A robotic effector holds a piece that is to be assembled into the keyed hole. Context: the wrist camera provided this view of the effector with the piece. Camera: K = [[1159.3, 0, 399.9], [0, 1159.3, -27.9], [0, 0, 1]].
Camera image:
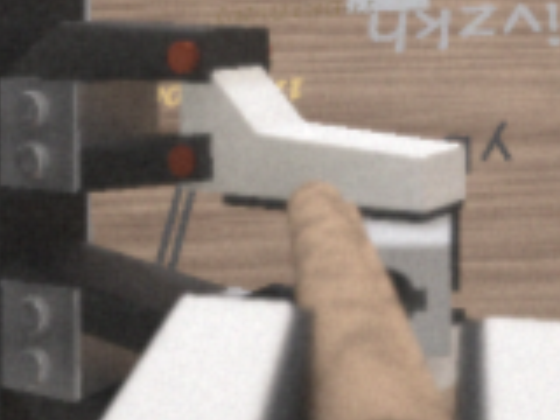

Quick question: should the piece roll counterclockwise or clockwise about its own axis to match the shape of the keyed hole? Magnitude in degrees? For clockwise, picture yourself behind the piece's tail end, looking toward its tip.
0°
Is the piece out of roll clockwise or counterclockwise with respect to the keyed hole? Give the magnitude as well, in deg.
0°
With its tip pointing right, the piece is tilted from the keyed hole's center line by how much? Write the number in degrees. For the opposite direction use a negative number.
-9
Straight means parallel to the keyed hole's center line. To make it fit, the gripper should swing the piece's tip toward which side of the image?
Right
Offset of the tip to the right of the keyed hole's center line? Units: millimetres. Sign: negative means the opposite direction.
-8.3
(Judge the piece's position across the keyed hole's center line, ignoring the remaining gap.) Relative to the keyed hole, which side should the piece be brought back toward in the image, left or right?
Right
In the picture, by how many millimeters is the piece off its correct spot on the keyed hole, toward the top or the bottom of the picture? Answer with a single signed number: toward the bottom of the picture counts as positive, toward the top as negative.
-11.1 mm
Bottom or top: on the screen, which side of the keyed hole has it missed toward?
top
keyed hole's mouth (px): (384, 300)
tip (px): (315, 209)
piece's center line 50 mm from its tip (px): (345, 328)
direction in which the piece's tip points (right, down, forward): [-0.12, 0.02, 0.99]
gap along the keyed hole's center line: 0.9 mm
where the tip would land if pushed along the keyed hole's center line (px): (316, 208)
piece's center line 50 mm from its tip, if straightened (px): (242, 328)
